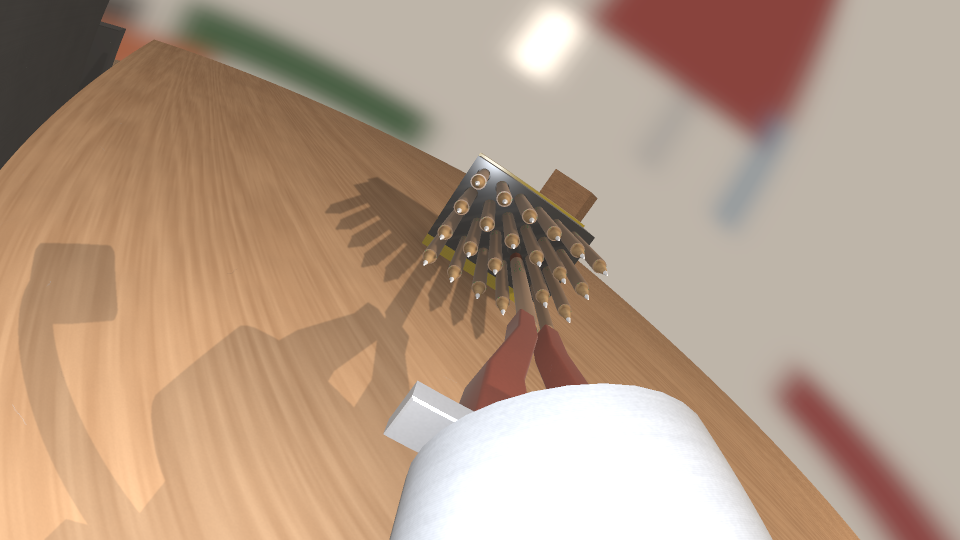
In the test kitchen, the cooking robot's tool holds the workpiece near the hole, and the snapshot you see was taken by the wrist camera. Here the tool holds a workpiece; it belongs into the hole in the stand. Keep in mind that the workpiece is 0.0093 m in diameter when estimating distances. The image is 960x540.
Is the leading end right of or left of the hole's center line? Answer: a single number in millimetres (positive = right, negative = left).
0.1

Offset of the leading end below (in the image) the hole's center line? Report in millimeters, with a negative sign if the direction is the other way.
-0.8
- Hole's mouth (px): (513, 248)
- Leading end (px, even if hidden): (515, 258)
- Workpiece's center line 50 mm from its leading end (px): (519, 280)
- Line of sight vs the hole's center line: 14.8 degrees
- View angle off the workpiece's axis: 16.4 degrees
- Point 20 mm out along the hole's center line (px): (514, 255)
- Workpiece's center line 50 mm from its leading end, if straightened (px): (519, 280)
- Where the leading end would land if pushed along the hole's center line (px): (513, 247)
